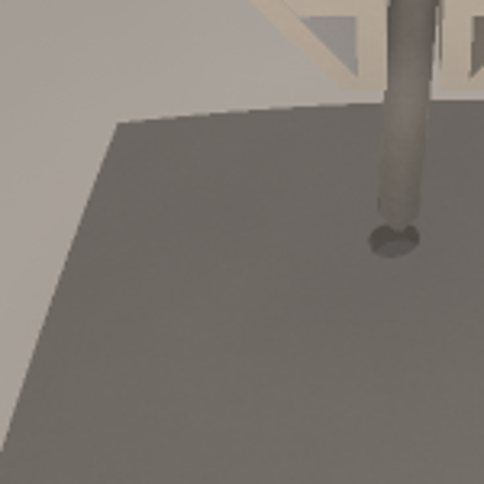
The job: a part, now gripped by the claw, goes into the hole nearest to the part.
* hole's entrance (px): (394, 239)
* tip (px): (397, 227)
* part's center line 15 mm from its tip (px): (405, 117)
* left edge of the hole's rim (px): (368, 244)
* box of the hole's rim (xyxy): [368, 221, 420, 257]
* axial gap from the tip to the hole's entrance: 2.6 mm
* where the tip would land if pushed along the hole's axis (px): (401, 244)
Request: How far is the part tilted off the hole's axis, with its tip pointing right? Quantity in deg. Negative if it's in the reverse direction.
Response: -11
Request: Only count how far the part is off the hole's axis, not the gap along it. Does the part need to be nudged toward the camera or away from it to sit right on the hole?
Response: Away from it
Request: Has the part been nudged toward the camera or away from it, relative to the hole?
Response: Toward it
